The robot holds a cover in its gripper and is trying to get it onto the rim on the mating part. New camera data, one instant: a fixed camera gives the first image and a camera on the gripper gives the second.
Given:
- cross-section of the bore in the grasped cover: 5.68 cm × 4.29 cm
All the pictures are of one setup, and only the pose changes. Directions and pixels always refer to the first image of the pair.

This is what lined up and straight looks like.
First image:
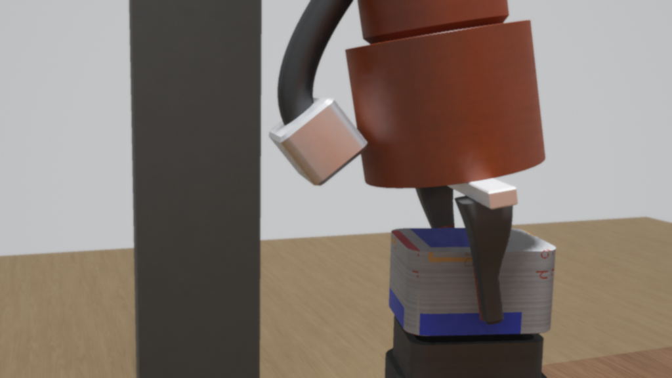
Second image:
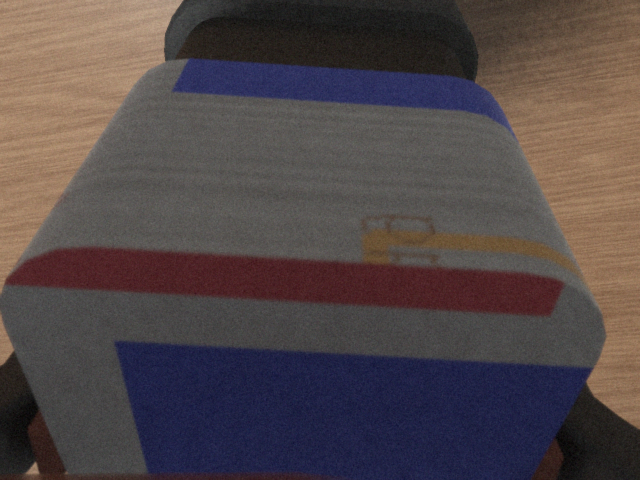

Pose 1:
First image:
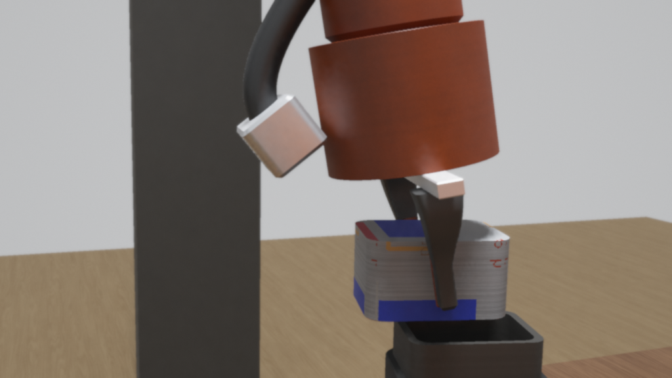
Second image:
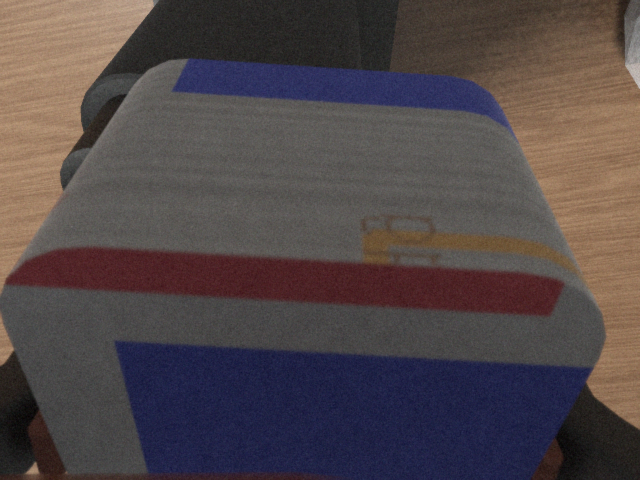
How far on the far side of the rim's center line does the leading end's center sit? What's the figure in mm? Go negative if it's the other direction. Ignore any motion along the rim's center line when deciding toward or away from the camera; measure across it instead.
11.0

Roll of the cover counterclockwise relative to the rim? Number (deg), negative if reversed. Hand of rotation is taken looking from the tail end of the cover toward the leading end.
0

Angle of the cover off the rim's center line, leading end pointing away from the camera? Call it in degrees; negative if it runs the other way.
0

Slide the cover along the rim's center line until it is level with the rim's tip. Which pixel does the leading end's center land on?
(425, 315)

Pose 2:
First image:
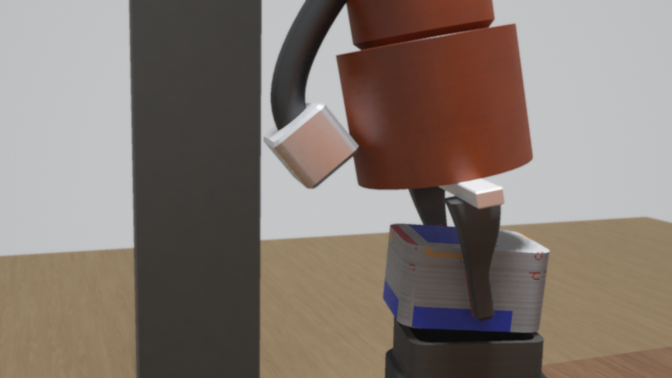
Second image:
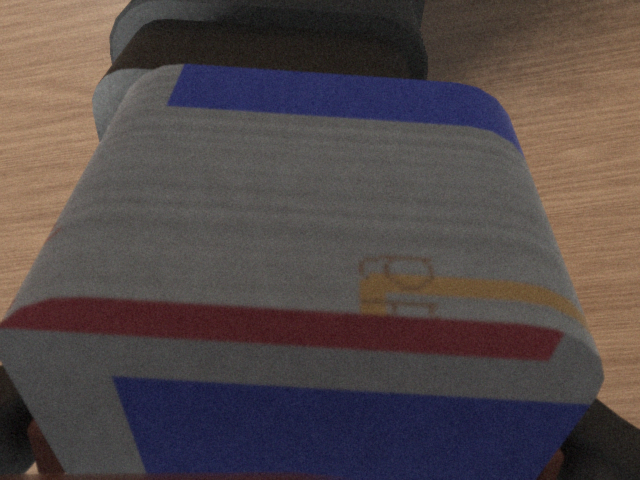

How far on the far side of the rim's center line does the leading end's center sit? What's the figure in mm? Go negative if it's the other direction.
7.0

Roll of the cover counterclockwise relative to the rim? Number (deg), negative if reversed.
0

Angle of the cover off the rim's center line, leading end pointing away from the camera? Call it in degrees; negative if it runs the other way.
-1

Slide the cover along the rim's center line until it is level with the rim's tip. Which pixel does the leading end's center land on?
(457, 320)

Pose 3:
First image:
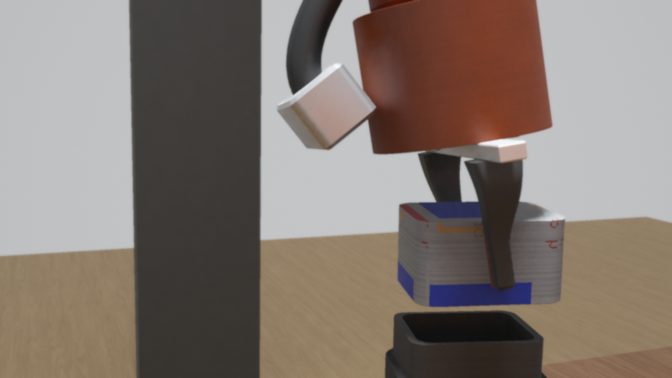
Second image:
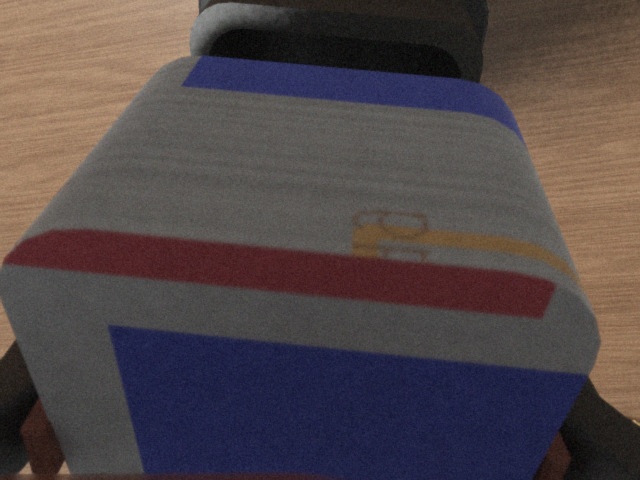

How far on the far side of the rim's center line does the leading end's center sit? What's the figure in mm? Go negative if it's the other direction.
1.3

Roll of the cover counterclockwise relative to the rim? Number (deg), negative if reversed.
0

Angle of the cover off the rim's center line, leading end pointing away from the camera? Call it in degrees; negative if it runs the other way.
0

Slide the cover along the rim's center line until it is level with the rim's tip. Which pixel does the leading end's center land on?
(473, 326)

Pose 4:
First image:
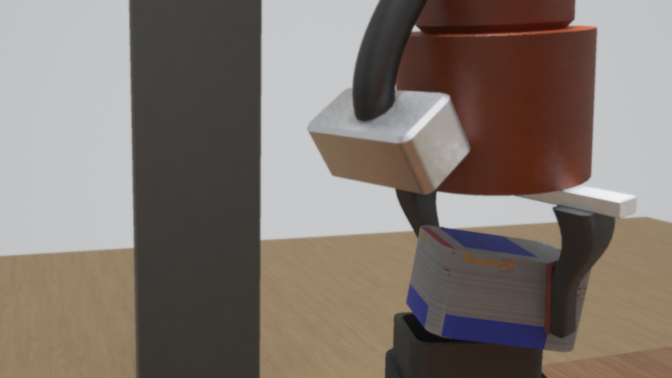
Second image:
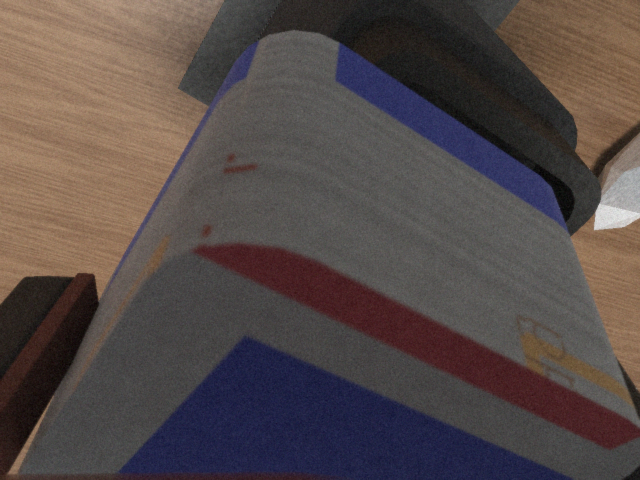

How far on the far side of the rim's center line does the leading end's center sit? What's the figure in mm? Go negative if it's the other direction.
-10.0

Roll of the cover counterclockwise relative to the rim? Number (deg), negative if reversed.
1

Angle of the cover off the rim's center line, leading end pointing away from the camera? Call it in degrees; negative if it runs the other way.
-2

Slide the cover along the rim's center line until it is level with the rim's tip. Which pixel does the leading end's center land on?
(485, 336)
